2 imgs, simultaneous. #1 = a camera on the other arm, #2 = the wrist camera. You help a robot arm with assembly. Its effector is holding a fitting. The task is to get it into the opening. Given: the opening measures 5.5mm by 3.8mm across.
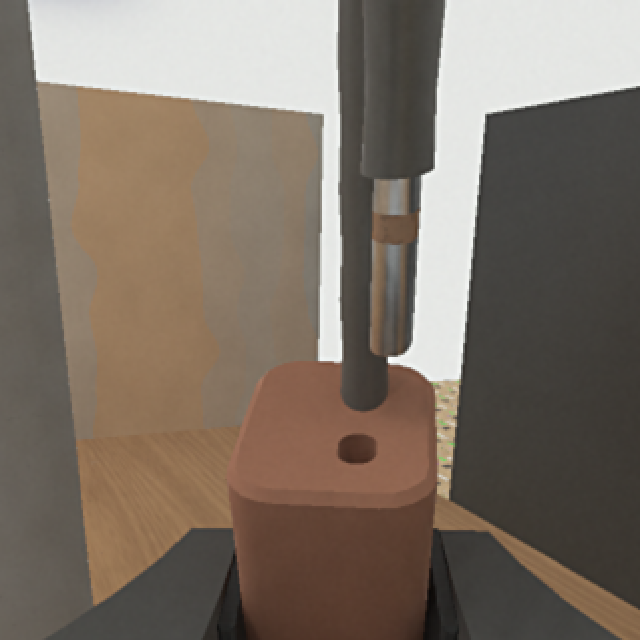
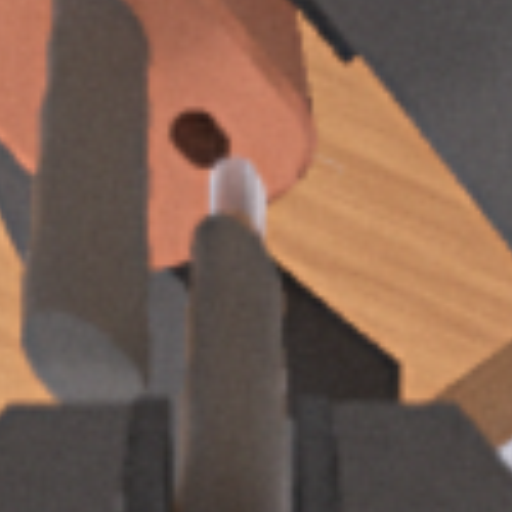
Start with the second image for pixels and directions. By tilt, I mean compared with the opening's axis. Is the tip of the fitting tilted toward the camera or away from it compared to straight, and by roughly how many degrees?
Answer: Away from the camera, 3.6°
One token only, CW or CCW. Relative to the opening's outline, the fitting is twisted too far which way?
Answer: CW
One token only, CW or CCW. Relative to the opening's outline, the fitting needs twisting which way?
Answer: CCW
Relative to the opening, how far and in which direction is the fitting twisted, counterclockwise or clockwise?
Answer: It's twisted 14.4° clockwise.
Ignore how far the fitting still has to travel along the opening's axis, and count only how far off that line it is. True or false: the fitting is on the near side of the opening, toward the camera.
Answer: True
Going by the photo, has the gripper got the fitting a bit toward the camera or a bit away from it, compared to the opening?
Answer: A bit toward the camera, 1.5 mm.
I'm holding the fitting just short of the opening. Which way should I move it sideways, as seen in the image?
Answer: Left.
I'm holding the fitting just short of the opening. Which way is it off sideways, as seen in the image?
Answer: Right.
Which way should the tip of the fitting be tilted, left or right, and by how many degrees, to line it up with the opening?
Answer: Left, 2.4 degrees
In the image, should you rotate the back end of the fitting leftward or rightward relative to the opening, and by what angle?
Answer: Rightward, 2.4°
